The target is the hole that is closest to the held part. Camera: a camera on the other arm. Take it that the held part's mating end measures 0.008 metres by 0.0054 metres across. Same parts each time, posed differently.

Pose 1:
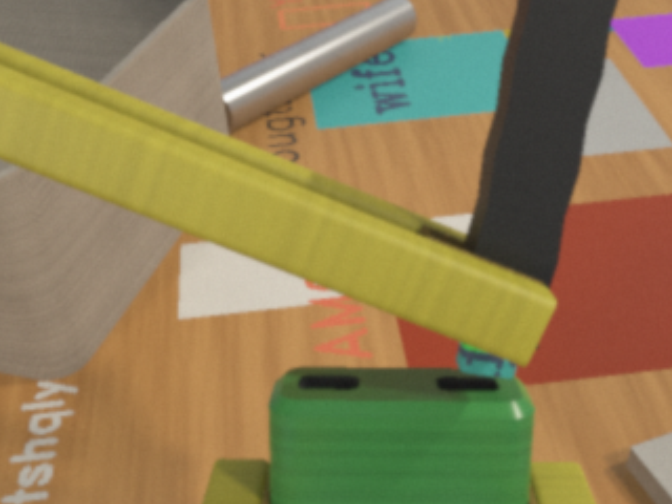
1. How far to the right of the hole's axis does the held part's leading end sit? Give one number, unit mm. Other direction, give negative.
2.3

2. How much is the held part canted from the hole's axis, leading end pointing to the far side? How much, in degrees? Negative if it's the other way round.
-2.3

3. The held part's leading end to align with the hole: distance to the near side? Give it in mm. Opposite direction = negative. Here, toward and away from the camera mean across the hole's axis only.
-0.1

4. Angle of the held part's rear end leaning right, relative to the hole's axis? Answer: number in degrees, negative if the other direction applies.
9.0

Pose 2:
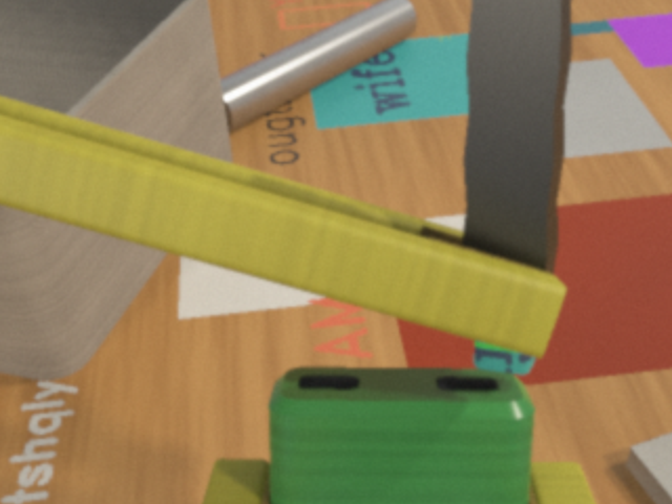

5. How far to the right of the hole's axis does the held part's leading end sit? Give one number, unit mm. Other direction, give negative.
5.1

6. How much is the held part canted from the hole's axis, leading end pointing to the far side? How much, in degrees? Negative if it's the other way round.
5.6

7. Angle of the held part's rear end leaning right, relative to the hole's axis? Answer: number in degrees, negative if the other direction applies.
-0.6

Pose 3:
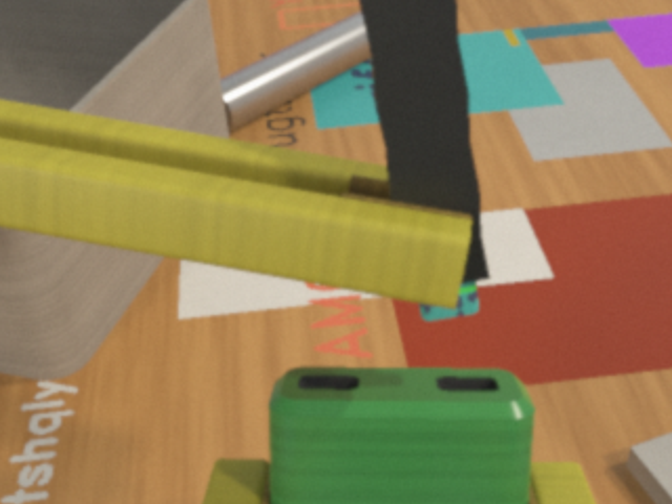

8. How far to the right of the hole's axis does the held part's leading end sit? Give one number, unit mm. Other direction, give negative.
-2.9

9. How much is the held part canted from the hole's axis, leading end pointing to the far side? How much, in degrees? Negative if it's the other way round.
7.1

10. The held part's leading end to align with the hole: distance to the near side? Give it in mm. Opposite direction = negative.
-1.3

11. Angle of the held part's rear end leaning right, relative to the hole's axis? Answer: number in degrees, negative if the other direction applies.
-9.2
